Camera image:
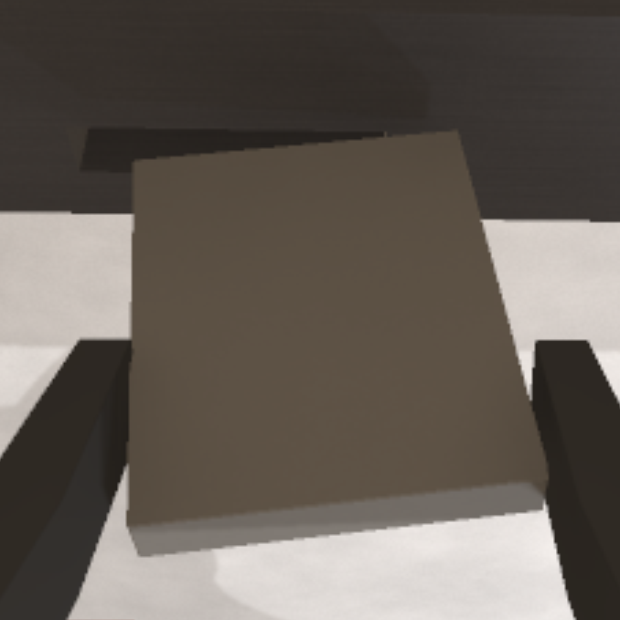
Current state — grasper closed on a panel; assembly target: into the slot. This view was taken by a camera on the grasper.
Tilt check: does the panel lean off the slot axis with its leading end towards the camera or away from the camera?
Away
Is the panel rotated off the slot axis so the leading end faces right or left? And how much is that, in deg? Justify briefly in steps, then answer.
Leading end at (298,163)
50 mm back along its center line: (340,502)
If it were straight, that would be at (277,522)
The difference has a component of 59.1 px right
At about 9.83 px/mm, that's 59.1 / 9.83 = 6.0 mm
Its back end leans asin(6.0 / 50) = 7° that way, so its leading end points left
So: Left, 7°
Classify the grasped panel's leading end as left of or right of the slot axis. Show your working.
Leading end at (298,163), slot at (229,152)
Gap along the axis ≈ 7.9 mm
Pushed straight in, it lands at (301,119)
Its miss has a component of 69.3 px right
Scale that way ≈ 7.37 px/mm
Offset = 69.3 / 7.37 = 9.4 mm
So: Right
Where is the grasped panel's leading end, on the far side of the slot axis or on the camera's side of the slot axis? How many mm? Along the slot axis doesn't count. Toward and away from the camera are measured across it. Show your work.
Leading end at (298,163), slot at (229,152)
Gap along the axis ≈ 7.9 mm
Pushed straight in, it lands at (301,119)
Its miss has a component of 40.1 px towards the camera
Scale that way ≈ 5.2 px/mm
Offset = 40.1 / 5.2 = 7.7 mm
So: Camera's side, 7.7 mm
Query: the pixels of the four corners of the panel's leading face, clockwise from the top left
(133,159), (457,129), (454,167), (143,197)
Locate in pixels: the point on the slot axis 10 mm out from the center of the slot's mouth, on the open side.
(222,207)
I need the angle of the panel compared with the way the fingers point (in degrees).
25°
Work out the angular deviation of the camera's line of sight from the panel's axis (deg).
43°
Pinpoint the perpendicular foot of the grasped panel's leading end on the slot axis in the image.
(224,195)
